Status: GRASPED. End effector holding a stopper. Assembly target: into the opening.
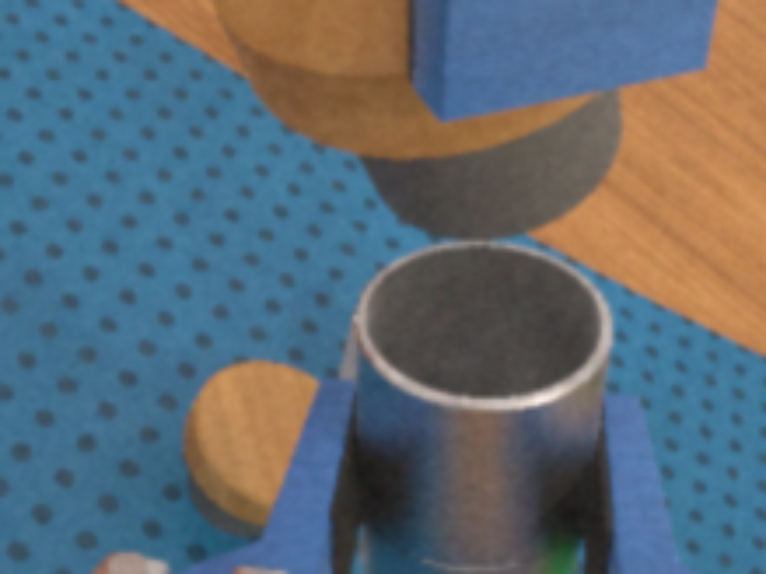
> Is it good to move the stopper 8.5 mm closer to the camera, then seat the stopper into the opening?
Not yet. That move goes the wrong way. Swing the stopper's tail end 13.3 degrees right and 17.1 degrees farther from the camera, pivoting on its leading end. Shift the stopper 8.5 mm farther from the camera. Then slide it straight in.
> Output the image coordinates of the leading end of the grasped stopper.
[493, 136]
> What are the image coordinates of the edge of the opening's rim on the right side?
[602, 321]
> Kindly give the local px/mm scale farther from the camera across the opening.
5.2
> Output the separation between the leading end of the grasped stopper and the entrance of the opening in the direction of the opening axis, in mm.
32.1
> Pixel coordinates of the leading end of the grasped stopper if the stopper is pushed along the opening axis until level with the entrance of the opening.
[480, 362]
